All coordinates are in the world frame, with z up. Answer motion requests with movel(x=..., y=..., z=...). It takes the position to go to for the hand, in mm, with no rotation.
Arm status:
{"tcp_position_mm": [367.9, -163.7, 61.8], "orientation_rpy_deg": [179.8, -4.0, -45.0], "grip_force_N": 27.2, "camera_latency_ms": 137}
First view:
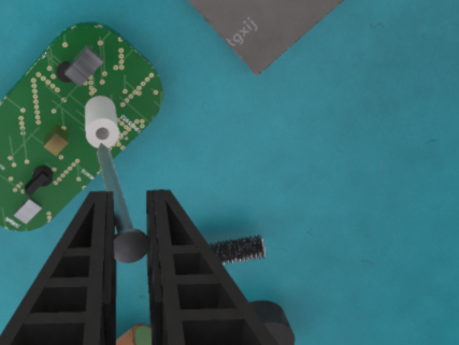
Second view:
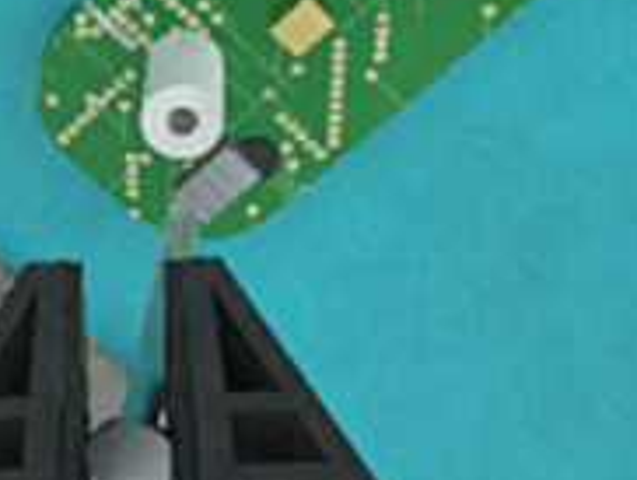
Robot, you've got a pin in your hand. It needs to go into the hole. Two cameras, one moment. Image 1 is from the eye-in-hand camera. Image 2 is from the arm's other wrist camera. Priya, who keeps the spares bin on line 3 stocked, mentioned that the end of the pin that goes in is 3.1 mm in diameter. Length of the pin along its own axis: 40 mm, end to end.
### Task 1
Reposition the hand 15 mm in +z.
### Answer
movel(x=367.9, y=-163.7, z=76.8)
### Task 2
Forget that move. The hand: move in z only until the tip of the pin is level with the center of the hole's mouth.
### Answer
movel(x=367.9, y=-163.7, z=50.3)
